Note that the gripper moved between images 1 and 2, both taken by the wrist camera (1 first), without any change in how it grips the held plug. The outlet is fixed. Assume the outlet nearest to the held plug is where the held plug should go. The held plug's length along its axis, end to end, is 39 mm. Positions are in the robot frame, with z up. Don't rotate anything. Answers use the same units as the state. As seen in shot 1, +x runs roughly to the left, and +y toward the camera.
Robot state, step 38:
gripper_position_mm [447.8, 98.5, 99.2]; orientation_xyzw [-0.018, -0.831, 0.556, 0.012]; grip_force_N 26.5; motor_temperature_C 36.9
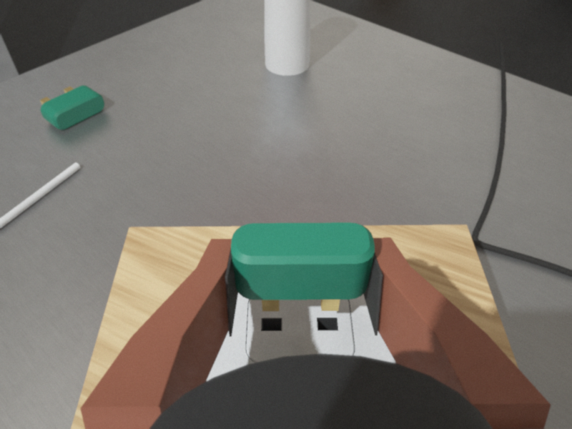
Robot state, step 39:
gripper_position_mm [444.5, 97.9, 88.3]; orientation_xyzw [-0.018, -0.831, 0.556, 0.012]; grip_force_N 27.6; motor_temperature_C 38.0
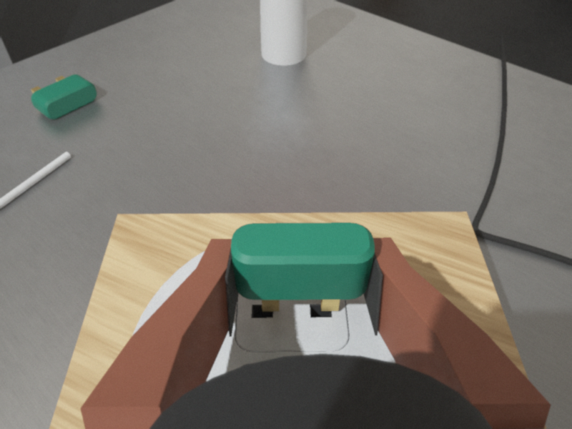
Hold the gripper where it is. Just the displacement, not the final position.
[0.0, 0.0, 0.0]
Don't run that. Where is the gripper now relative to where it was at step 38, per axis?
[-3.3, -0.6, -10.9]
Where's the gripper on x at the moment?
444.5
